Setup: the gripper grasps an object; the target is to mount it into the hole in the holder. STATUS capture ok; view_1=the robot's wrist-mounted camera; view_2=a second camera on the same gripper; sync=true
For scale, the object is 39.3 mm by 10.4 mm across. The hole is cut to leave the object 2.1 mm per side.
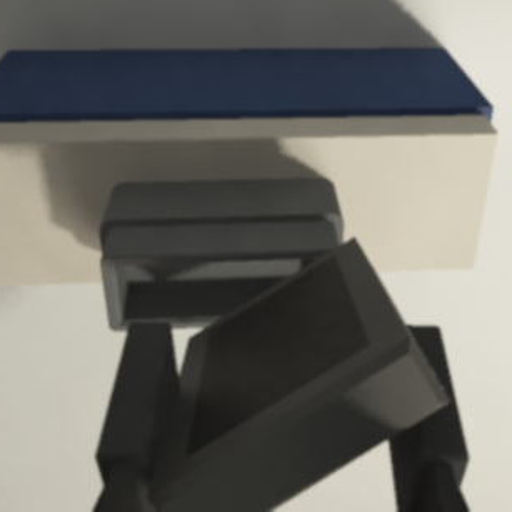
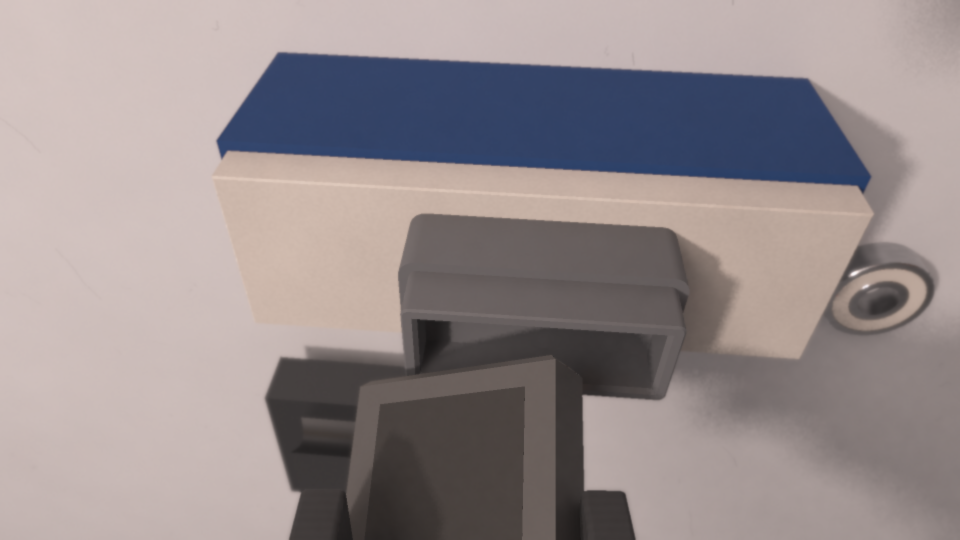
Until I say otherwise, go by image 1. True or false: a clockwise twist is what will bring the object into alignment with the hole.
True

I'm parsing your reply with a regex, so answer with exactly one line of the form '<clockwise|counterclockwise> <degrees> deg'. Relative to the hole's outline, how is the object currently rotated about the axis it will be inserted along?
counterclockwise 31 deg

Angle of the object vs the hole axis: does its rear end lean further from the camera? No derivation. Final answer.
No

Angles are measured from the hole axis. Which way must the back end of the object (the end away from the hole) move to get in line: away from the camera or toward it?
Away from the camera

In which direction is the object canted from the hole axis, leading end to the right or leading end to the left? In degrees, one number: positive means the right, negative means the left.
1

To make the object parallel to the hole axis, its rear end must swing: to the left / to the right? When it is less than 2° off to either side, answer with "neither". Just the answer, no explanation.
neither

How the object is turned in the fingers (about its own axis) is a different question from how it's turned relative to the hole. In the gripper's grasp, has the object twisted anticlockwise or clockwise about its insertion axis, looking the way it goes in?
Anticlockwise

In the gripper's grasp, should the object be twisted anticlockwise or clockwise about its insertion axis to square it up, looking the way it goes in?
Clockwise

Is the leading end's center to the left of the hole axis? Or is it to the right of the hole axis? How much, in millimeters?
Right, 12.6 mm

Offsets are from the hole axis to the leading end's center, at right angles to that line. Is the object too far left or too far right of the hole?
right
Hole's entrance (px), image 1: (223, 292)
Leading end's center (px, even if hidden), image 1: (284, 305)
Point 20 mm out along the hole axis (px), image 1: (221, 367)
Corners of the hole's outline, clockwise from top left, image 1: (114, 268), (328, 261), (325, 314), (121, 322)
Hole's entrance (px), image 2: (538, 358)
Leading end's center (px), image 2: (466, 375)
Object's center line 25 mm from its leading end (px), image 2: (457, 527)
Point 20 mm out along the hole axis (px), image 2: (537, 454)
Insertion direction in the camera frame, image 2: [0.07, -0.66, 0.74]
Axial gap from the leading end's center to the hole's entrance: 4.9 mm
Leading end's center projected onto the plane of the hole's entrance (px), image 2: (468, 354)
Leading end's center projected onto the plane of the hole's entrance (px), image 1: (283, 289)
